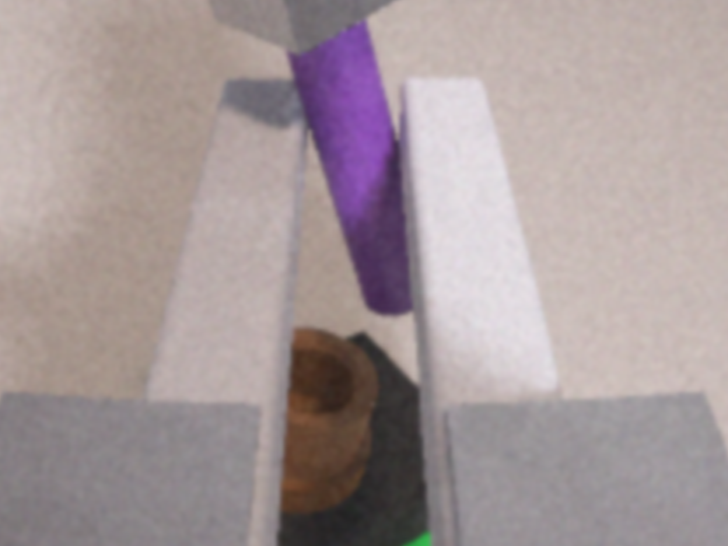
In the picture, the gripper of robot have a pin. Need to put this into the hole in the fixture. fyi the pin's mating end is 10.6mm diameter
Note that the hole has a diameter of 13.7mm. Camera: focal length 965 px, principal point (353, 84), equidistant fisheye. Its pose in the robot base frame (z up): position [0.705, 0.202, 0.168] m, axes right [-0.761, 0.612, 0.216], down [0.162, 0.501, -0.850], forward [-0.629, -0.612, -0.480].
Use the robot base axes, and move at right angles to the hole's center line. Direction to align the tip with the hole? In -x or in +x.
+x
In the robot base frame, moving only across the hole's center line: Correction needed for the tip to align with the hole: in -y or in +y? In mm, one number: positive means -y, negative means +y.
3
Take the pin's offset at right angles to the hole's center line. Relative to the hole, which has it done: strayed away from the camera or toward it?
away
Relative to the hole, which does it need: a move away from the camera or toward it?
toward
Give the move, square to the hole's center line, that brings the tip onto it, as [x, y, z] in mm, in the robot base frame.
[9.6, -3.2, 0.0]
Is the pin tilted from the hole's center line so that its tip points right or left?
Right
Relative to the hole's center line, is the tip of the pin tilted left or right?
Right
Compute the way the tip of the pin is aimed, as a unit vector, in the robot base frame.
[-0.34, 0.28, -0.90]
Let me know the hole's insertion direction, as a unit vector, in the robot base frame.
[0.00, 0.00, -1.00]
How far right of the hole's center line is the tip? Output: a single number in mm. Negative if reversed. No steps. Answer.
8
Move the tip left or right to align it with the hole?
Left
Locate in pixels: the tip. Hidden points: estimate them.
(398, 291)
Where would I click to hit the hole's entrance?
(312, 374)
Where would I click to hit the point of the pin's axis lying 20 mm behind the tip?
(367, 181)
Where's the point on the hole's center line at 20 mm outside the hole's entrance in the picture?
(339, 278)
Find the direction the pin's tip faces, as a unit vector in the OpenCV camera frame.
[0.23, 0.85, 0.48]
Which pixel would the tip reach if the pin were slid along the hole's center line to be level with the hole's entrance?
(372, 367)
